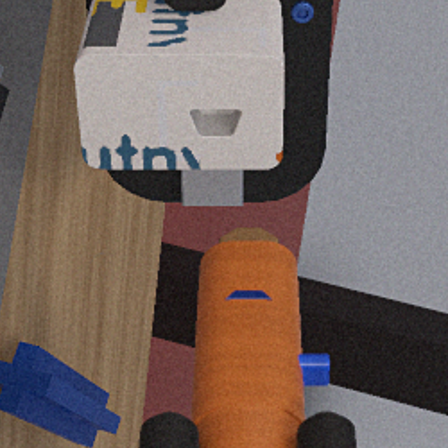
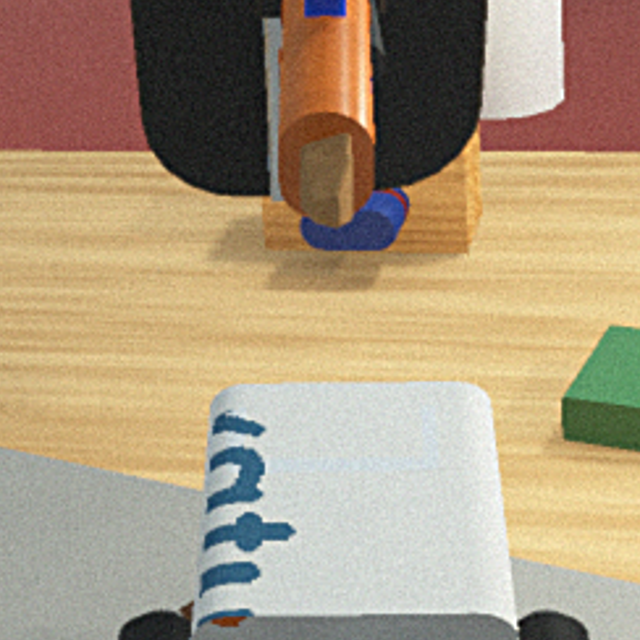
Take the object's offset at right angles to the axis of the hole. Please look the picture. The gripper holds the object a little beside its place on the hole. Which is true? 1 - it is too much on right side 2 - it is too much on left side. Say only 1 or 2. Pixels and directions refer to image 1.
1

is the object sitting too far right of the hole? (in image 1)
yes

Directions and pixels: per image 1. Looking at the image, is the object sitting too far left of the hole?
No
